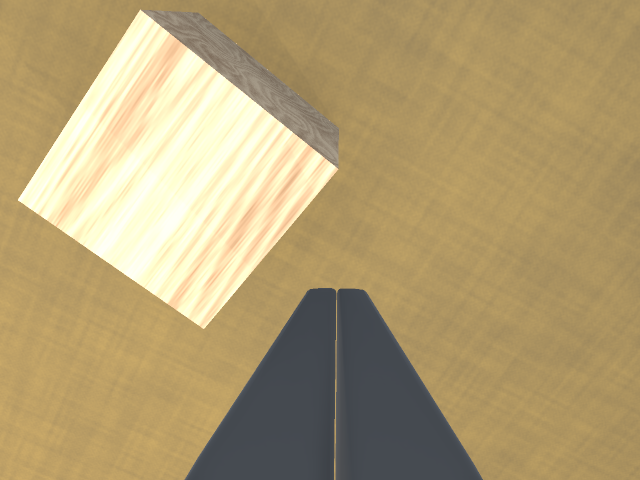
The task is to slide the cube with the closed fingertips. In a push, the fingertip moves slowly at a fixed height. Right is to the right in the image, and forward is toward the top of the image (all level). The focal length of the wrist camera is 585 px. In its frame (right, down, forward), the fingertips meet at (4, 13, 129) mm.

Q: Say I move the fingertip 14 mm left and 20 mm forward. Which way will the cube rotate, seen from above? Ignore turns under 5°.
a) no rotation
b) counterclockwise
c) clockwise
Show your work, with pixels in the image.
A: The push goes from (336, 297) to (268, 208).
In the image, it goes mostly up.
The center of mass is at (200, 159). Projected to the push's height, it's at (182, 178).
The push's line passes right of the center of mass.
Pushing up, right of the center of mass, turns it counterclockwise.
Answer: b
